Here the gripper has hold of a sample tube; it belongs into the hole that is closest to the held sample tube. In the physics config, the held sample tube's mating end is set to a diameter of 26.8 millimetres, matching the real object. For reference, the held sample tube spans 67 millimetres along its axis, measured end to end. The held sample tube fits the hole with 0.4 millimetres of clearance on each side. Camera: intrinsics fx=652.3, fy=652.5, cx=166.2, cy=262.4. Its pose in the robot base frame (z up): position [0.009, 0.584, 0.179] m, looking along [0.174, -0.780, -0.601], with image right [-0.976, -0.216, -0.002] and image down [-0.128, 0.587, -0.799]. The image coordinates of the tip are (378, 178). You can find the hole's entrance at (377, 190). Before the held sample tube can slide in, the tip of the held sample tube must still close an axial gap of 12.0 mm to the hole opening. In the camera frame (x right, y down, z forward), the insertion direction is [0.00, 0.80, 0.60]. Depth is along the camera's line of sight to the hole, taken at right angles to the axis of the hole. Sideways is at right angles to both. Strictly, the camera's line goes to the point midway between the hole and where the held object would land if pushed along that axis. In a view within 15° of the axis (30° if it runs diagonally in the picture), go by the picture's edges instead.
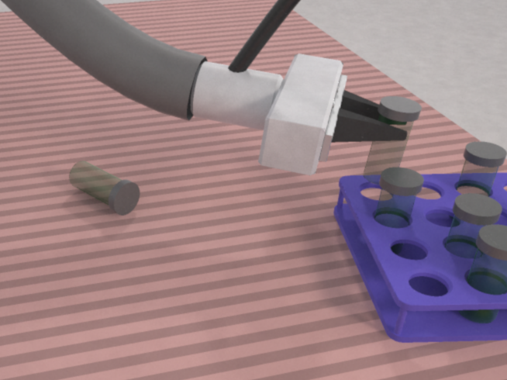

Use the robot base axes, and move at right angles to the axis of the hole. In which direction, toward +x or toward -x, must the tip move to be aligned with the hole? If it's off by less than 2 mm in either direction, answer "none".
none

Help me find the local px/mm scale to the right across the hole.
1.2

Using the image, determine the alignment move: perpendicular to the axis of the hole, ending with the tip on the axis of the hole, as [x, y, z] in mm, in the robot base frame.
[-1.1, 0.7, 0.0]

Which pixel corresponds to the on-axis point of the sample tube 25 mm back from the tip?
(386, 151)

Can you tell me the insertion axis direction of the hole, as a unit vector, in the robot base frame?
[0.00, 0.00, -1.00]

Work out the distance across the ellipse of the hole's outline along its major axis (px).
33

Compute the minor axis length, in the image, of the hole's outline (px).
16

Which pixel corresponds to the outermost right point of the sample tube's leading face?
(392, 181)

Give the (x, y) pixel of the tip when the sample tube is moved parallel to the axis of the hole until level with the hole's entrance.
(375, 190)

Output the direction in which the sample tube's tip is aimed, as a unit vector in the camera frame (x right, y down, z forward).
[-0.07, 0.79, 0.60]

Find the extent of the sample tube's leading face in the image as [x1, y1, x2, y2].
[364, 171, 392, 185]

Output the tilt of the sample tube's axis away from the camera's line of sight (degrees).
63
